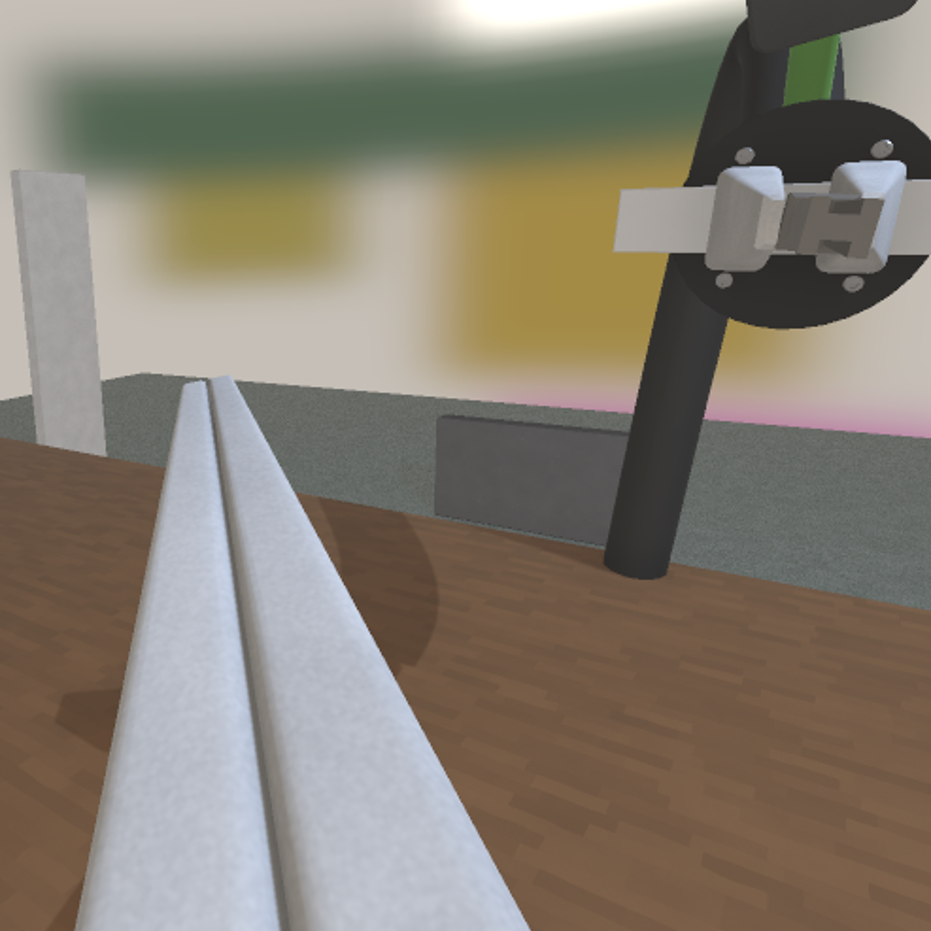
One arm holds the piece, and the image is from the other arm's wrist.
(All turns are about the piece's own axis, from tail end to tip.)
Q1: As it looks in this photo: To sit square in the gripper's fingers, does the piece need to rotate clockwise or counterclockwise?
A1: Counterclockwise
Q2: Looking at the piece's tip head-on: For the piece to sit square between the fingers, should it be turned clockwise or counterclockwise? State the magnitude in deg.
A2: 4° counterclockwise
